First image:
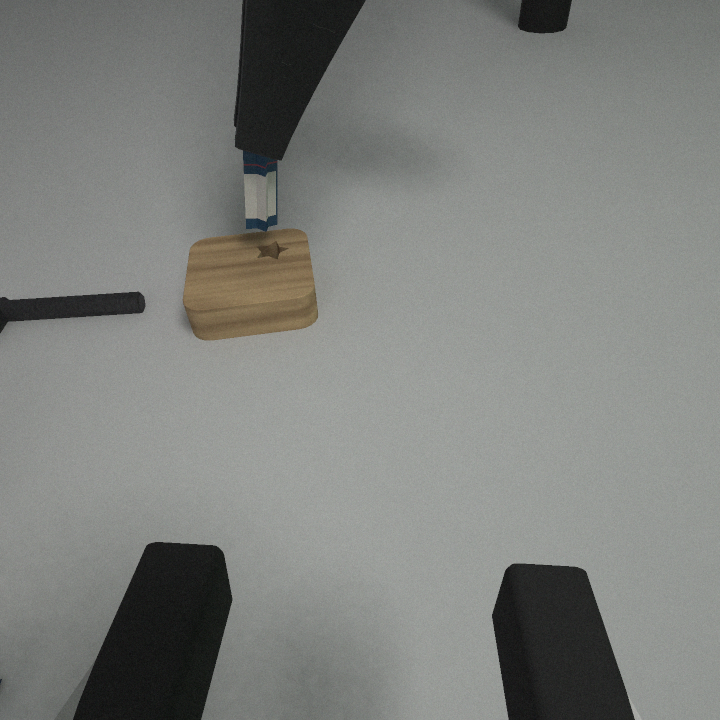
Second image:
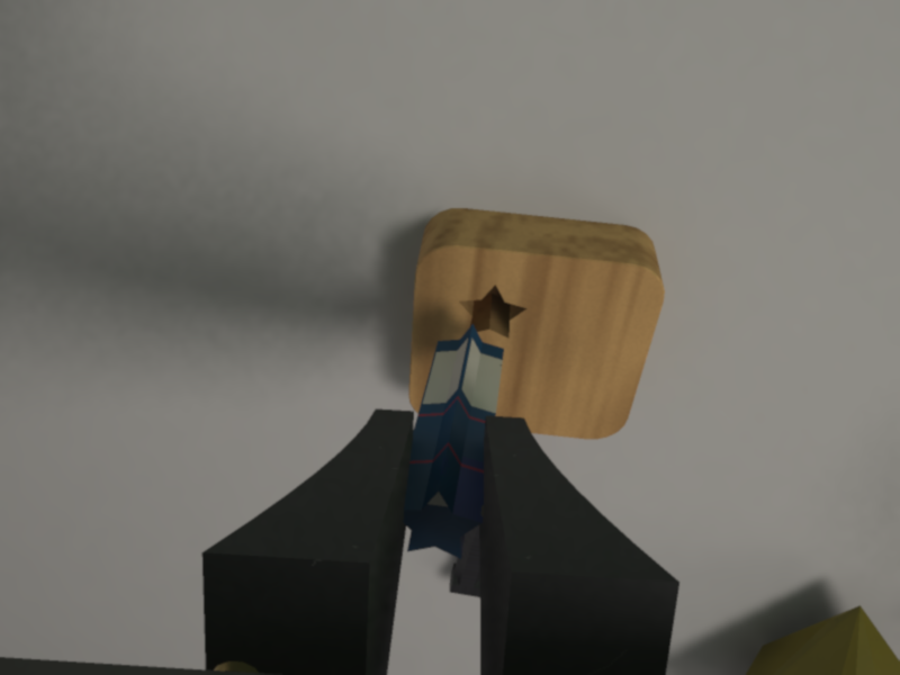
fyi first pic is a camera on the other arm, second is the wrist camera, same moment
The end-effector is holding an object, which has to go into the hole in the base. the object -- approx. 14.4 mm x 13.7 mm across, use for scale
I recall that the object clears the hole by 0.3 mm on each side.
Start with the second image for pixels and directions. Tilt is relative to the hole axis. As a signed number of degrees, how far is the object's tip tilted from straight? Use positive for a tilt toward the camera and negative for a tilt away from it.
-8°
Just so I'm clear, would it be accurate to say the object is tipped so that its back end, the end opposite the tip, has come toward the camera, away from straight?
Yes
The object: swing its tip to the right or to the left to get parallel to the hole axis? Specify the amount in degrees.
3° left
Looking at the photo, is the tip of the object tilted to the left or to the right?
To the right.
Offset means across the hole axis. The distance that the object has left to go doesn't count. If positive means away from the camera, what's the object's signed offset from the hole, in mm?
+3 mm
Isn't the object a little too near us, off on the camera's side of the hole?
No
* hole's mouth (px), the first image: (271, 250)
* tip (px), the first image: (260, 224)
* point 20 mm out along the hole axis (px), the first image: (263, 210)
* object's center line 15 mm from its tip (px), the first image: (259, 191)
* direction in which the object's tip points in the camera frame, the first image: [-0.09, 0.76, 0.64]
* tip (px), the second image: (470, 353)
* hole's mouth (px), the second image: (491, 313)
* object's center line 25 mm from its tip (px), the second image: (456, 421)
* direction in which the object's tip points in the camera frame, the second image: [0.12, -0.50, 0.86]
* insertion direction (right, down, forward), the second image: [0.08, -0.62, 0.78]
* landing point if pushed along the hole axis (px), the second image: (473, 322)
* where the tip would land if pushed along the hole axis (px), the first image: (264, 246)
